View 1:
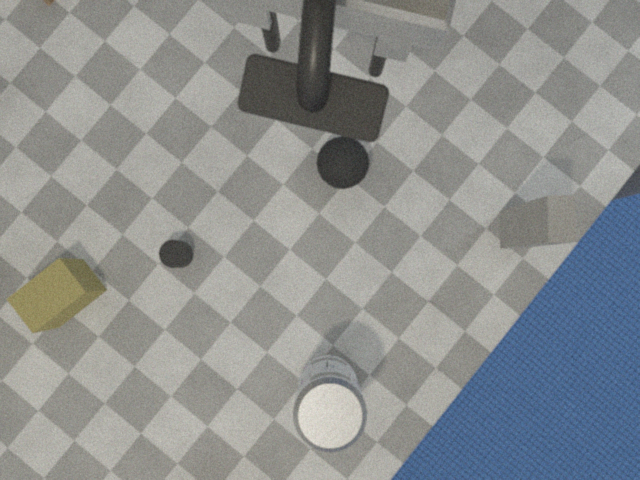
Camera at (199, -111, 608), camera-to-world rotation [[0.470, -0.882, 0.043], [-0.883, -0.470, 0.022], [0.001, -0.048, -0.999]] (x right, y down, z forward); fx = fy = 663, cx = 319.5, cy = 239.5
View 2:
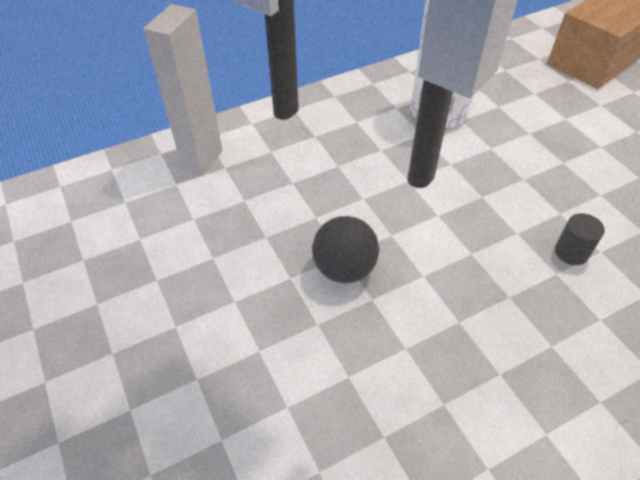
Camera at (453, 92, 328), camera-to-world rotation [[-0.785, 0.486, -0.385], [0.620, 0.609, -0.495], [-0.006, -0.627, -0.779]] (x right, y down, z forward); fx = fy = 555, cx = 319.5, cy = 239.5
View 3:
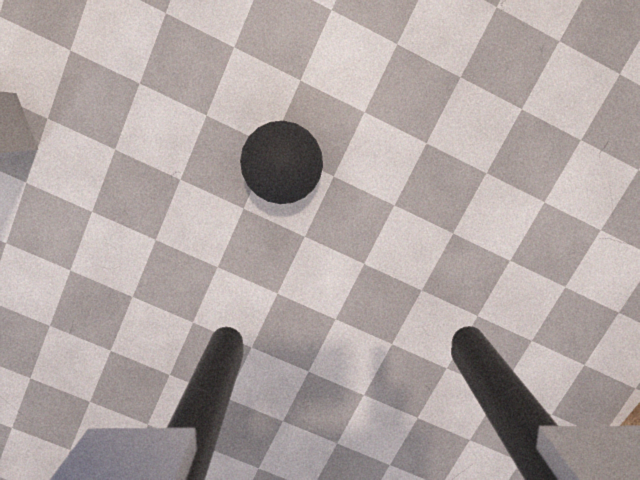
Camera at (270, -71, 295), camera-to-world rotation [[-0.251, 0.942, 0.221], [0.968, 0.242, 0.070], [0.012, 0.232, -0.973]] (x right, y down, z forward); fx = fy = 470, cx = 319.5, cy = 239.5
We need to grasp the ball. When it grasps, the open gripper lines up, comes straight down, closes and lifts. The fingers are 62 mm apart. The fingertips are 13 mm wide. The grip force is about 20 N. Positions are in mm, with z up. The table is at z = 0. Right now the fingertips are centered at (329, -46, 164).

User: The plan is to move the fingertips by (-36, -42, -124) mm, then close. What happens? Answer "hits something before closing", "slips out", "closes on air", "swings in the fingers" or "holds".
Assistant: slips out

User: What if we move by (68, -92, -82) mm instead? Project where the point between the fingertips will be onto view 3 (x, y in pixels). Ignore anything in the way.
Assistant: (117, 350)

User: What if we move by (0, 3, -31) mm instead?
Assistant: (349, 308)

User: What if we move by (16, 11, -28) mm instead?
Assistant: (358, 354)

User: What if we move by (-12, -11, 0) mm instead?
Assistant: (321, 299)

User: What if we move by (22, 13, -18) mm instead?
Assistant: (362, 386)

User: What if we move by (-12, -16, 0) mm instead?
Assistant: (304, 296)

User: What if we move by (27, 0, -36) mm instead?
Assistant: (322, 365)
